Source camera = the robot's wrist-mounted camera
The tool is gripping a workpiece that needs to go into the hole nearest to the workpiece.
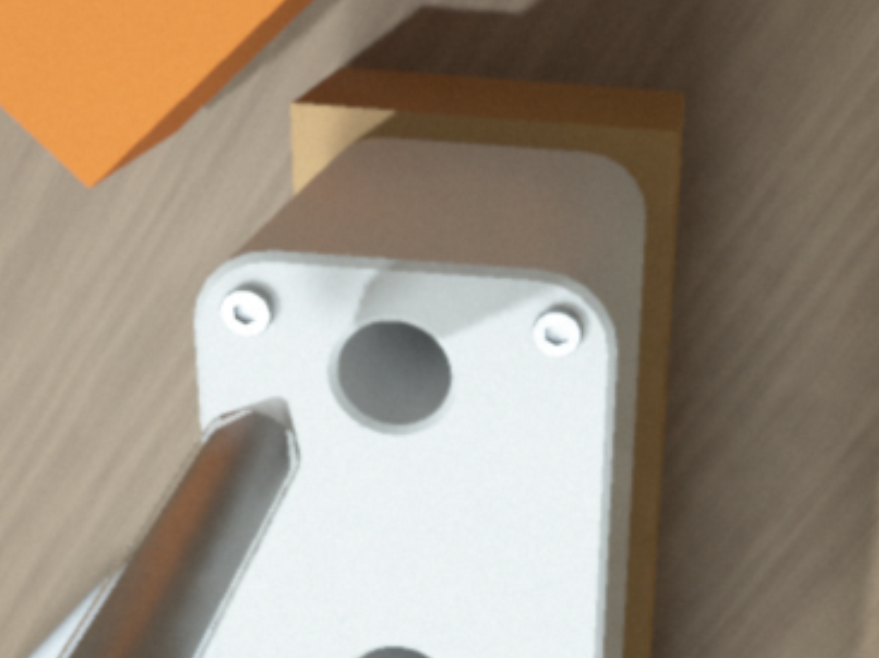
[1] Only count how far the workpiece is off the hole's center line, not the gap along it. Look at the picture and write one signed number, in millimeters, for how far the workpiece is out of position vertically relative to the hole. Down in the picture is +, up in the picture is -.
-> -1.4 mm
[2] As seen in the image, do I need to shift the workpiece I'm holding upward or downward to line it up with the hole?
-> downward
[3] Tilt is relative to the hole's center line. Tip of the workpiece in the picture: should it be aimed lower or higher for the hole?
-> lower
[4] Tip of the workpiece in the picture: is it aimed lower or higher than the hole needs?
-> higher
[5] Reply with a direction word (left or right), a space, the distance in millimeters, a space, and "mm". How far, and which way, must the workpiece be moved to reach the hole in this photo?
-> right 7.8 mm
